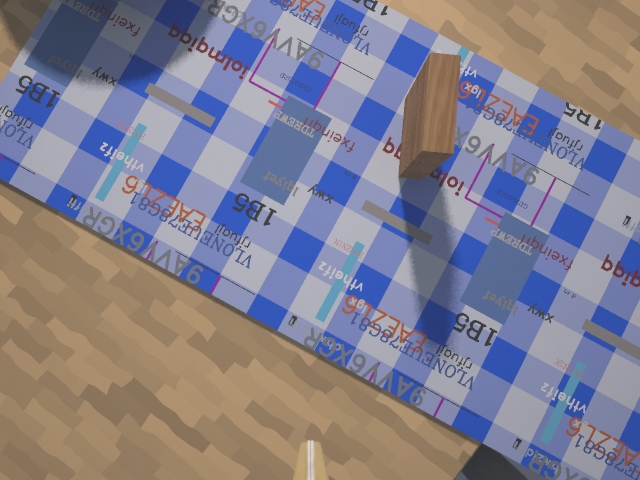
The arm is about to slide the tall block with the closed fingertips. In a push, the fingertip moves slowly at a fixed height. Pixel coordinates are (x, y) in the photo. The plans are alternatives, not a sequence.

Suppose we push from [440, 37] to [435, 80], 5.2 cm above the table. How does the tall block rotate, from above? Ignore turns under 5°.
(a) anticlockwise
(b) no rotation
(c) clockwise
b

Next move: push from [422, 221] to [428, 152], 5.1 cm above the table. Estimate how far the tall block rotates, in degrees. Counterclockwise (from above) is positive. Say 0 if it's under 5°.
0

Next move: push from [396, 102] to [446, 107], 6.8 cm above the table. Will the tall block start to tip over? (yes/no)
yes

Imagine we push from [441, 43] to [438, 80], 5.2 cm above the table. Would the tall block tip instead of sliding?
No.

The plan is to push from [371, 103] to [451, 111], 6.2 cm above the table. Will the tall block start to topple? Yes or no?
Yes

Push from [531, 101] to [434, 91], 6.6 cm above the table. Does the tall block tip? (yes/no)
yes

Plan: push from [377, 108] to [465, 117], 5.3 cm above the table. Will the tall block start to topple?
Yes
